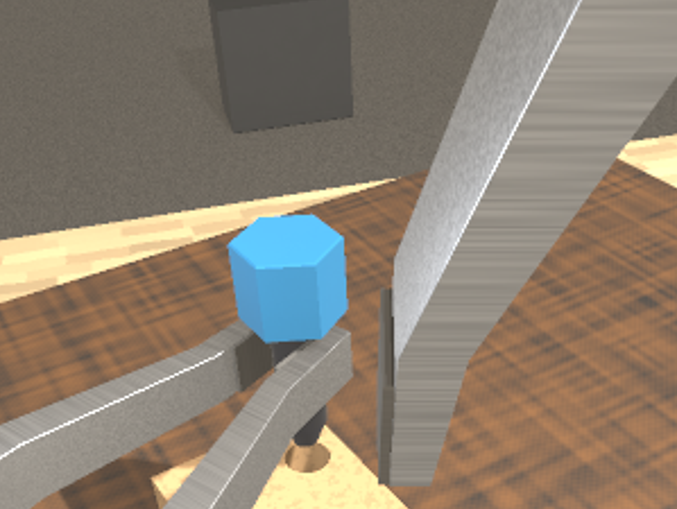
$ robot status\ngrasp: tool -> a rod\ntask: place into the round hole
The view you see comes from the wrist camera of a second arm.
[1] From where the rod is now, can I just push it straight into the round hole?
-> Yes. It's lined up and straight, so slide it straight in.
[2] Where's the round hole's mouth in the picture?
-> [307, 457]
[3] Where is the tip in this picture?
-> [305, 438]
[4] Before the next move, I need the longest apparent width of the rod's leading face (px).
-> 25
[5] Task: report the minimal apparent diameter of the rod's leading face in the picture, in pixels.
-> 17
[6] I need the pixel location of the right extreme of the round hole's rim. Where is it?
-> [330, 454]
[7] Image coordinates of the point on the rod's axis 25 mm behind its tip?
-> [298, 370]
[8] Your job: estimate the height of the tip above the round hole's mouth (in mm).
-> 7.4
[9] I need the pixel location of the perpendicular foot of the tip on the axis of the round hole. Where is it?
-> [305, 438]
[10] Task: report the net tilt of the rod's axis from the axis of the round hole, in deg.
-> 0.0
